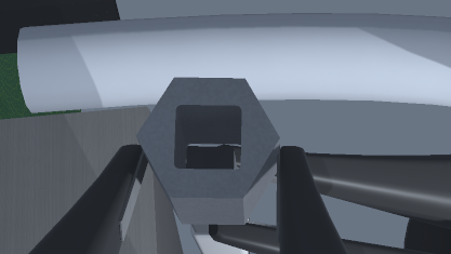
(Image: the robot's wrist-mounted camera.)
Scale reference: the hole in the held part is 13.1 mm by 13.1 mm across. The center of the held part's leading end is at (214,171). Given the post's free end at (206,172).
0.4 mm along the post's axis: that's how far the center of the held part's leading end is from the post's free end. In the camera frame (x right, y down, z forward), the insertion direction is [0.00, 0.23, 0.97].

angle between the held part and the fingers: 40°

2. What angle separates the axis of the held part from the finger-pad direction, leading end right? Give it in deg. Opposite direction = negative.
-1
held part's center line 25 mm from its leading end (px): (209,142)
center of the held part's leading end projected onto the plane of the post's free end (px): (214,172)

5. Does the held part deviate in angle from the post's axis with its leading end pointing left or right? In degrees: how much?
left, 1°

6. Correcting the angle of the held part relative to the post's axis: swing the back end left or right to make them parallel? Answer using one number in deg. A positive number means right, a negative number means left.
-1
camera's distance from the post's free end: 20.6 cm
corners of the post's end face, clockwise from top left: (179,145), (234,146), (233,200), (177,199)
